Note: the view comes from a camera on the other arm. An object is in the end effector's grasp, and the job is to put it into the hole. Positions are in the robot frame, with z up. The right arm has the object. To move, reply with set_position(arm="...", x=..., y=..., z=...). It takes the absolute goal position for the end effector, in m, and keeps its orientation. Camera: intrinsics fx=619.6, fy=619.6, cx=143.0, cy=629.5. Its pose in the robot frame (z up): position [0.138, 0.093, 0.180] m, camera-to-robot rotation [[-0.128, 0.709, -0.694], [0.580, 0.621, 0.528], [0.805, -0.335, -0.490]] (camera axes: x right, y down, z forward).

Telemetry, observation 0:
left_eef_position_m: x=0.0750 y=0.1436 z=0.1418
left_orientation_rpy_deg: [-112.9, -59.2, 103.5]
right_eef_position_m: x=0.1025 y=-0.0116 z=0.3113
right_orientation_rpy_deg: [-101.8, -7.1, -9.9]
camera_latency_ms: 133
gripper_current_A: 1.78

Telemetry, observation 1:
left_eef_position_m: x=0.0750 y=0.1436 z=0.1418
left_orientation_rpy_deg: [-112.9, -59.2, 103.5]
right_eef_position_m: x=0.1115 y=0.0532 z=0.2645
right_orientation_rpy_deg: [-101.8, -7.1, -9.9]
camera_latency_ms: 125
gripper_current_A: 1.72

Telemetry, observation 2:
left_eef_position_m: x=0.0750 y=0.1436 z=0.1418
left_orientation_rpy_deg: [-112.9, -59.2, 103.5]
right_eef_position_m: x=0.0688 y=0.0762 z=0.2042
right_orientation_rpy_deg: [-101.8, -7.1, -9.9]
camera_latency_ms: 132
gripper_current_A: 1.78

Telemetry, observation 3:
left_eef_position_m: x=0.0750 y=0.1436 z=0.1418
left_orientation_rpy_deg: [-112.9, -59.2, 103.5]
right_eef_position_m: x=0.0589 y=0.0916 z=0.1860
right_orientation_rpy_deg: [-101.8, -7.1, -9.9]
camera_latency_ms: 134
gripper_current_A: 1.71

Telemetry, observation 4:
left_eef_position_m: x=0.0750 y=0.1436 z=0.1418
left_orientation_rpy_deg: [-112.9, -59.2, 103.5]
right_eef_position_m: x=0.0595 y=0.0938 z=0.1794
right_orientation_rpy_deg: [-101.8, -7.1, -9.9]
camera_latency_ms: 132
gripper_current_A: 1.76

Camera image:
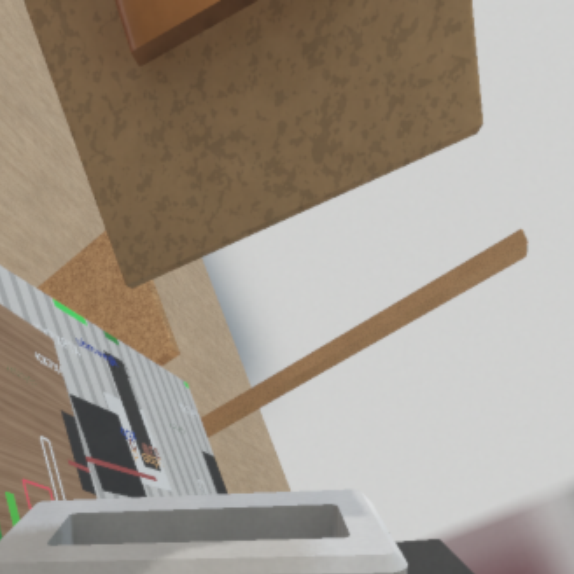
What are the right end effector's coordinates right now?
x=0.0595 y=0.0938 z=0.1794

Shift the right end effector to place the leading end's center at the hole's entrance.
set_position(arm="right", x=0.0728, y=0.1134, z=0.1572)
